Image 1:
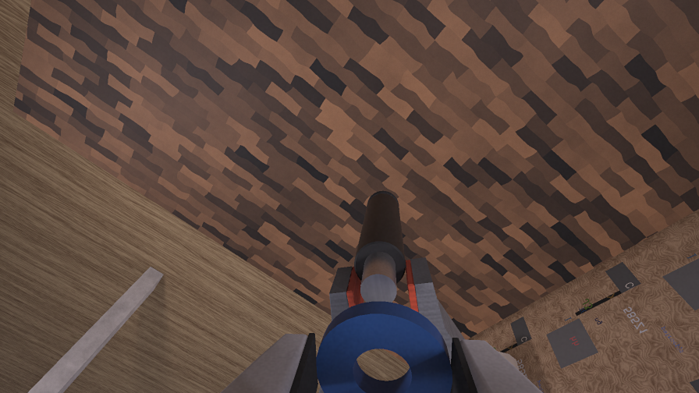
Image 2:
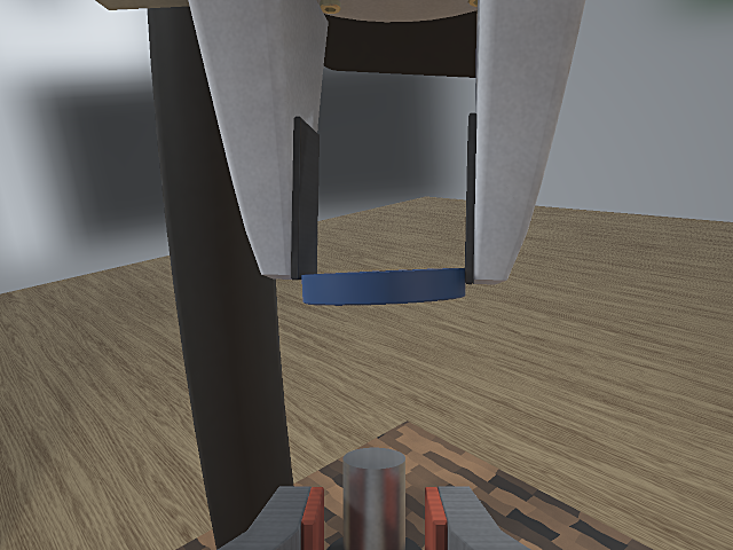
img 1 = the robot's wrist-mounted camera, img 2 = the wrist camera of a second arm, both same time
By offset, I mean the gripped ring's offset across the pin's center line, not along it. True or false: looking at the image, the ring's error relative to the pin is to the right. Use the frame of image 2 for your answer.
True
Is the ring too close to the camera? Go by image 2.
Yes.
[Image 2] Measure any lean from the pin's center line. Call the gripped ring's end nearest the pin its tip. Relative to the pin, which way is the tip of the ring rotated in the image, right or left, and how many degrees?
Right, 2.5 degrees
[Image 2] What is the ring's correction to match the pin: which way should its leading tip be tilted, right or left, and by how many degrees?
Left, 2.5 degrees
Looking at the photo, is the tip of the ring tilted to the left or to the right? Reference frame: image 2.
To the right.
